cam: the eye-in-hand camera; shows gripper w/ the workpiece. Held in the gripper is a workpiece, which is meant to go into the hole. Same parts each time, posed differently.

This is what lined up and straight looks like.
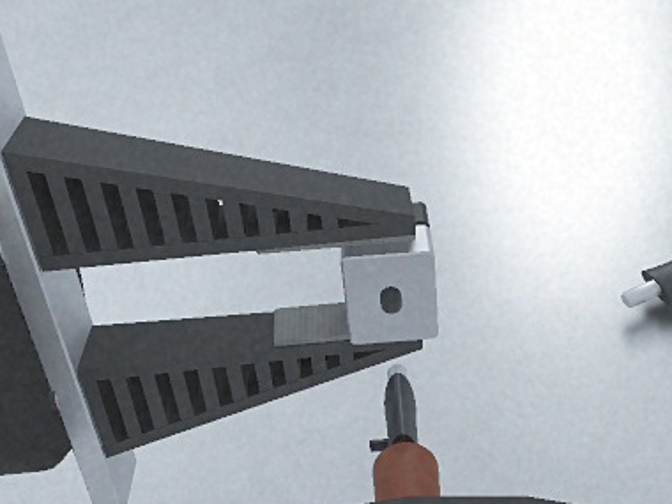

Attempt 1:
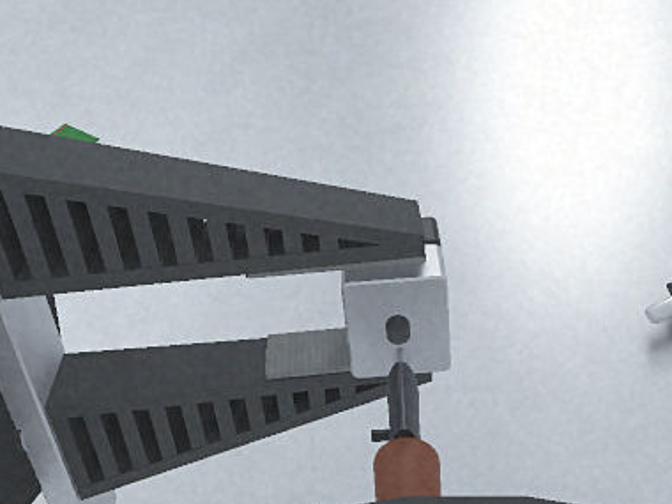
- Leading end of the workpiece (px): (401, 357)
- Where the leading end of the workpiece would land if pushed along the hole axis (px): (399, 344)
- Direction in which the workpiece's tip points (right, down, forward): [-0.06, -0.68, 0.73]

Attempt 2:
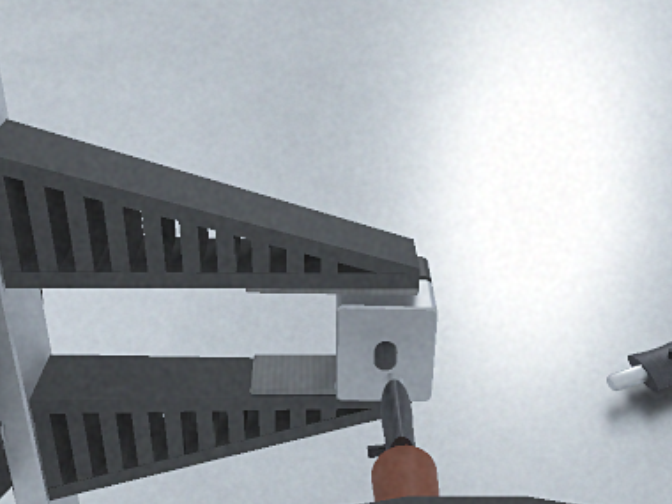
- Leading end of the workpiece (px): (392, 383)
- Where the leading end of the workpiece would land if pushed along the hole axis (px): (390, 362)
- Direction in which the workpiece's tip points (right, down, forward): [-0.11, -0.58, 0.81]

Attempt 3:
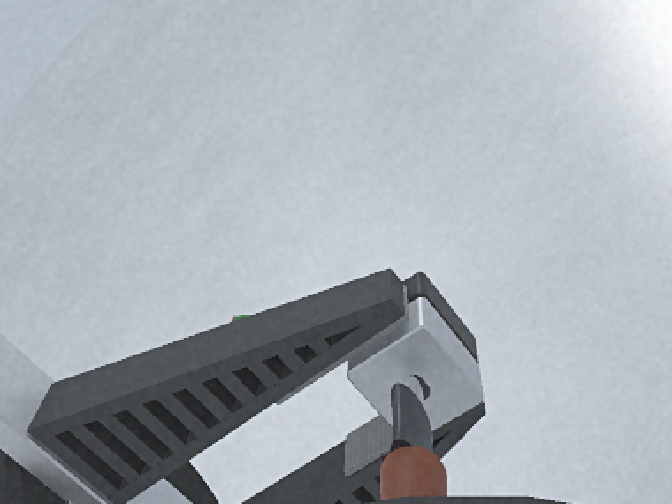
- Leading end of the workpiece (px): (411, 386)
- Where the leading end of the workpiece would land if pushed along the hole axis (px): (410, 373)
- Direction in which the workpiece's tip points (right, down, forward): [-0.04, -0.57, 0.82]

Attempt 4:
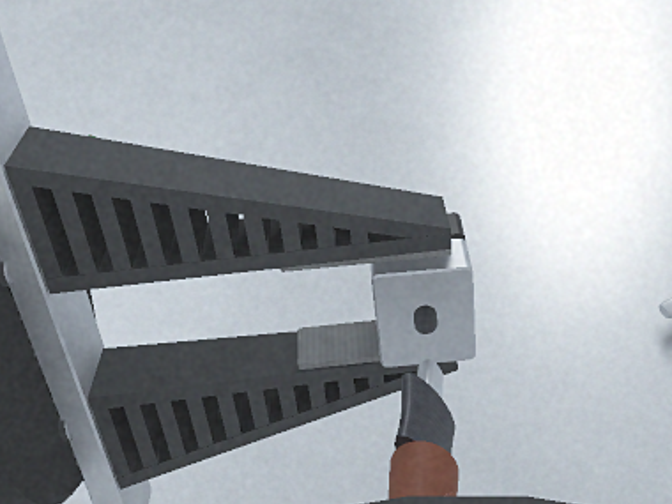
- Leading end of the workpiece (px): (431, 369)
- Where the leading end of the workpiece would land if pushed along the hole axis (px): (426, 335)
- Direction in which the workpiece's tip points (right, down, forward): [0.03, -0.64, 0.77]

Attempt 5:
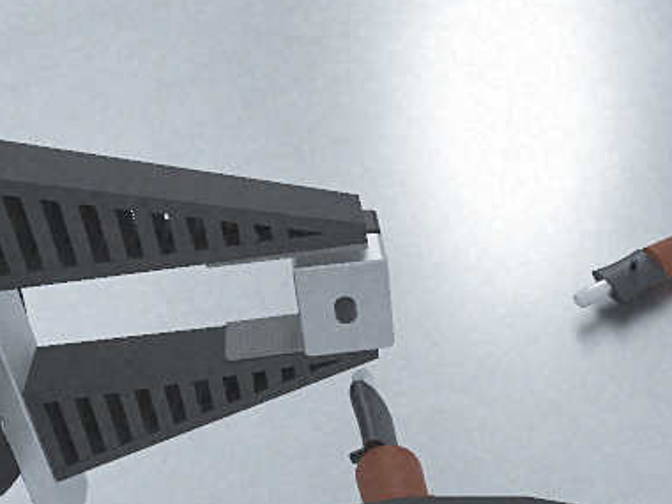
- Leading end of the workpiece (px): (363, 378)
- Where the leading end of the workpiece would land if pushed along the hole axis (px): (353, 310)
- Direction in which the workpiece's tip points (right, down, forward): [-0.21, -0.60, 0.77]

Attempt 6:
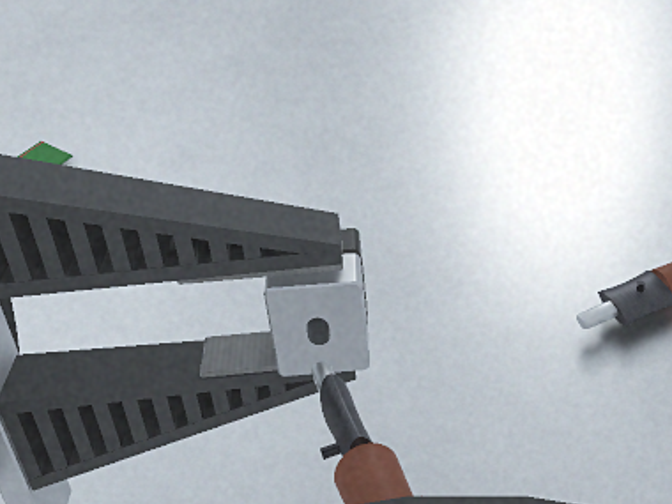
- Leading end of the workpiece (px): (321, 371)
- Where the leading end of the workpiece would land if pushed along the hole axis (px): (323, 313)
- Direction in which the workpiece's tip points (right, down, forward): [-0.35, -0.63, 0.70]
